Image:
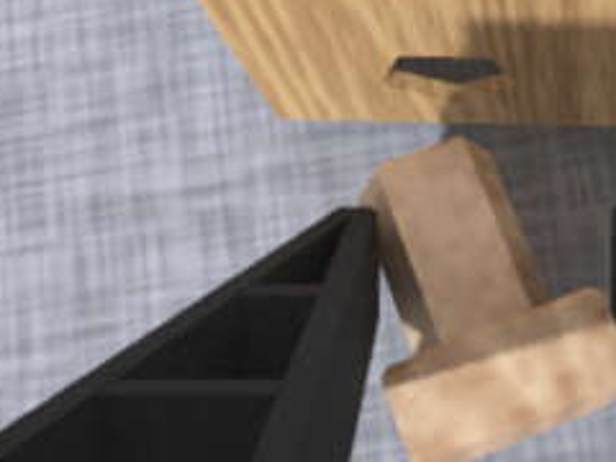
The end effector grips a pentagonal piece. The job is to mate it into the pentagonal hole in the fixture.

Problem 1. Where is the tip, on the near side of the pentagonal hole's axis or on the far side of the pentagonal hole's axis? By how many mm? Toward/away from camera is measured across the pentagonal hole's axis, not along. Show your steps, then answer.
Tip at (420,165), pentagonal hole at (449,78)
Gap along the axis ≈ 10.8 mm
Pushed straight in, it lands at (426,71)
Its miss has a component of 5.3 px to the near side
Scale that way ≈ 2.98 px/mm
Offset = 5.3 / 2.98 = 1.8 mm
Answer: 1.8 mm to the near side
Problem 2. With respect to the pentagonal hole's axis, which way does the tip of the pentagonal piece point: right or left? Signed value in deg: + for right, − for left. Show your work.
Tip at (420,165)
30 mm back along its center line: (522,430)
If it were straight, that would be at (402,450)
The difference has a component of 118.7 px right
At about 9.82 px/mm, that's 118.7 / 9.82 = 12.1 mm
Its back end leans asin(12.1 / 30) = 24° that way, so its tip points left
Answer: -24
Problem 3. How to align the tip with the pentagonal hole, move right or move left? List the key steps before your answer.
Tip at (420,165), pentagonal hole at (449,78)
Gap along the axis ≈ 10.8 mm
Pushed straight in, it lands at (426,71)
Its miss has a component of 23.0 px left
Scale that way ≈ 8.95 px/mm
Offset = 23.0 / 8.95 = 2.6 mm
Answer: right
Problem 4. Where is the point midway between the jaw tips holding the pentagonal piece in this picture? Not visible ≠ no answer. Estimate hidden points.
(495,261)
